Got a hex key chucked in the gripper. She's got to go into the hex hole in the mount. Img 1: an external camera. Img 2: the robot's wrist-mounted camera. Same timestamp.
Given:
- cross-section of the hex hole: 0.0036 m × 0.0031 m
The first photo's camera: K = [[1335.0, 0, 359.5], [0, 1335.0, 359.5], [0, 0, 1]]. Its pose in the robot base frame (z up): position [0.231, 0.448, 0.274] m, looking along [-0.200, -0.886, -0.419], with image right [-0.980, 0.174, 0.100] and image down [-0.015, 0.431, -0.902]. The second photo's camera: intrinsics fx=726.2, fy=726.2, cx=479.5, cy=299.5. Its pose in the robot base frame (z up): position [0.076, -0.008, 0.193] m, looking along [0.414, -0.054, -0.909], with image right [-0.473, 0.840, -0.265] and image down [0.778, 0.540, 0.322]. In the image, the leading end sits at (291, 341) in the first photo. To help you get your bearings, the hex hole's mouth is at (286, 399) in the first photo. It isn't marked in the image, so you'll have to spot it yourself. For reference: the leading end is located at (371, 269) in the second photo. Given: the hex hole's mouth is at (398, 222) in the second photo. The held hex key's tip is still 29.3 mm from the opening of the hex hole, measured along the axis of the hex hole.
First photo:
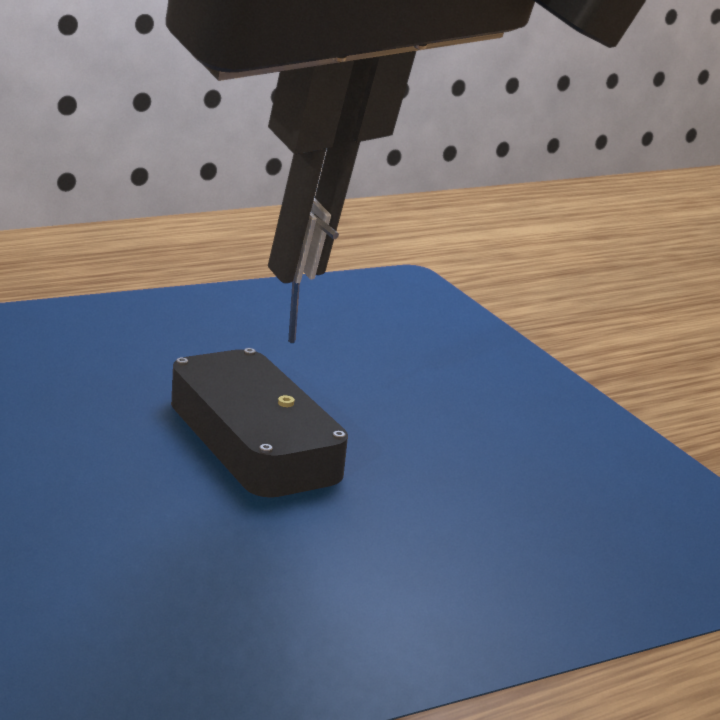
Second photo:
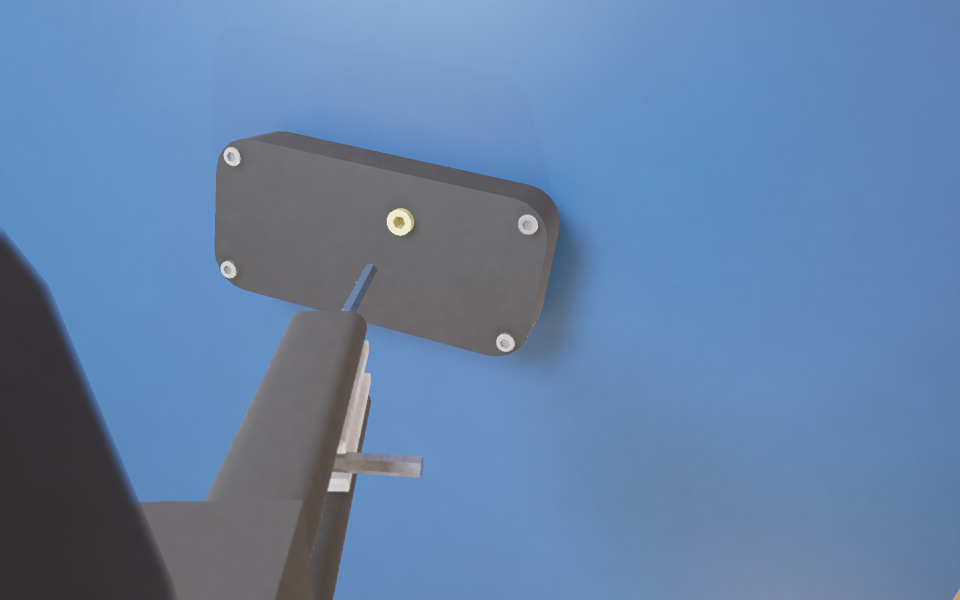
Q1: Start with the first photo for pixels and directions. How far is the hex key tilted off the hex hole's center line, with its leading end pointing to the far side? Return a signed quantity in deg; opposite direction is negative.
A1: +13

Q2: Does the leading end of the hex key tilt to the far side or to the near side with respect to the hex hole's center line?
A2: far side

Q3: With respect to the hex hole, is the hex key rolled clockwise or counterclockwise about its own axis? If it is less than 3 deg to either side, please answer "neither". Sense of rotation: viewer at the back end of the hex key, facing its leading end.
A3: counterclockwise

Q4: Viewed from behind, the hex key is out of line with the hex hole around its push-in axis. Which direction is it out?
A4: Counterclockwise

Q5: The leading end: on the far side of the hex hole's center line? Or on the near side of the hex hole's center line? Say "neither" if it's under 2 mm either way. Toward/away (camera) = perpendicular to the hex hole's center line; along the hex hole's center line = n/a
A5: near side

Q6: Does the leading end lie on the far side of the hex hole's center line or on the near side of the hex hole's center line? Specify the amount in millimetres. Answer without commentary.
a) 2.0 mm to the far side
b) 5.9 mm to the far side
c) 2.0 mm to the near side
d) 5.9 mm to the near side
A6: d

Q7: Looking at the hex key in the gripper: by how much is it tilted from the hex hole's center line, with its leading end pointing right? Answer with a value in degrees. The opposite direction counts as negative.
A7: +1
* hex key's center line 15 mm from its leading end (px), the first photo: (294, 311)
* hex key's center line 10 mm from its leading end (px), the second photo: (360, 289)
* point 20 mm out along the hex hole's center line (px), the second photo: (367, 241)
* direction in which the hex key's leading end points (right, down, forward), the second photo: [0.10, -0.47, 0.88]
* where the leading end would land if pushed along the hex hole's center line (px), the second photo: (416, 237)
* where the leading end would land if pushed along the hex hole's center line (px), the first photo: (286, 405)
